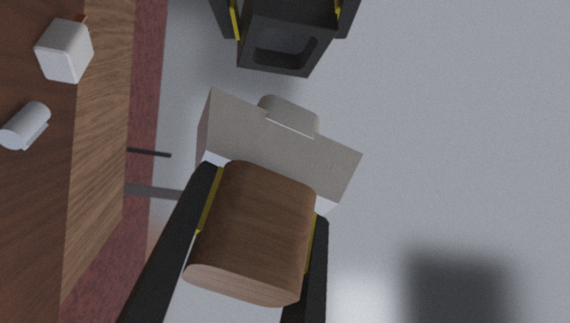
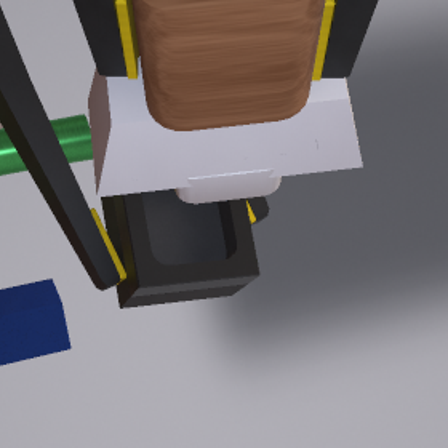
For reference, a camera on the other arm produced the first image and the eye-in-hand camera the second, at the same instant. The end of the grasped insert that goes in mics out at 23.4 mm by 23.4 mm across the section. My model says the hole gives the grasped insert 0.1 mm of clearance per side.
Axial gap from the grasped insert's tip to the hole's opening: 34.5 mm
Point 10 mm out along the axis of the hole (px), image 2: (201, 205)

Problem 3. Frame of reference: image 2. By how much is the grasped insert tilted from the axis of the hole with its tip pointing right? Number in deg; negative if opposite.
+18

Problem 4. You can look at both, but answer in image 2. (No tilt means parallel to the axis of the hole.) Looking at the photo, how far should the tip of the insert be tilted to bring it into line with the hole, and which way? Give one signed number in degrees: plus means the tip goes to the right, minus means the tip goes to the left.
-18°

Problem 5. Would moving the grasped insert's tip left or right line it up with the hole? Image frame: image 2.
Right

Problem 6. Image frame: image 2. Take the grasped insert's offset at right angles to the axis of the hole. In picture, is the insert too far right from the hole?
No

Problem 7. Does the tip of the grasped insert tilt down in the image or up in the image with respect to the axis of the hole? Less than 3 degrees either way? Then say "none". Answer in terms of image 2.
Down

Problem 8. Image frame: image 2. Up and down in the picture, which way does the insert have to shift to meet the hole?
Down

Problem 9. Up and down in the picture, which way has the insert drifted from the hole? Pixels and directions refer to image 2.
Up
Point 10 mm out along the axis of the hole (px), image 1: (284, 71)
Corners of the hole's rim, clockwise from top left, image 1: (262, 25), (321, 37), (301, 71), (250, 62)
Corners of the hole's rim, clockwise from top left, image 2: (138, 178), (223, 172), (239, 258), (154, 266)
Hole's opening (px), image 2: (189, 218)
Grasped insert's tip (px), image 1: (283, 122)
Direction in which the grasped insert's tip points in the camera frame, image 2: [0.00, 0.27, 0.96]
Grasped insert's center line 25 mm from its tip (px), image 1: (268, 177)

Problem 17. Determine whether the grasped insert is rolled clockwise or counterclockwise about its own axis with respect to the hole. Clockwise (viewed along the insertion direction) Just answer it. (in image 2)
Clockwise

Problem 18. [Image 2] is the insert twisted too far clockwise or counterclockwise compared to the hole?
clockwise

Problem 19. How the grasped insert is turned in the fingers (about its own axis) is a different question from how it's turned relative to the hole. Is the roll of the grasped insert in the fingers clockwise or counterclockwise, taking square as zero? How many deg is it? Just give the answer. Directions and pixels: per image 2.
8 degrees counterclockwise
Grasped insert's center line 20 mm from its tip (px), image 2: (223, 101)
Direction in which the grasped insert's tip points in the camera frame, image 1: [0.20, -0.80, 0.57]
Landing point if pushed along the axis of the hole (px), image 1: (281, 45)
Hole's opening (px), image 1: (283, 50)
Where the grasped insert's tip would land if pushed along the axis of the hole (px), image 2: (181, 207)
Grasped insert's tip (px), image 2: (223, 155)

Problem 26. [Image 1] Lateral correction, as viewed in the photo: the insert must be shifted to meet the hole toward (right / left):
Right

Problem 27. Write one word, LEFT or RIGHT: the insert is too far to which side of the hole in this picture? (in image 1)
LEFT
